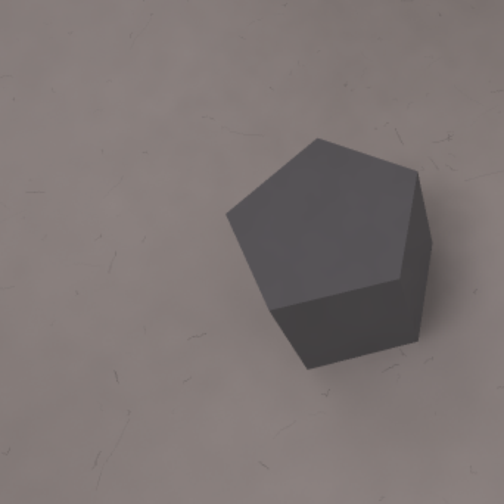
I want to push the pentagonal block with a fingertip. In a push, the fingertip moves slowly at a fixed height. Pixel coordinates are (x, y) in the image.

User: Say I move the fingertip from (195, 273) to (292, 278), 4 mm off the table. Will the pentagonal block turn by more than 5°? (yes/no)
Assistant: no
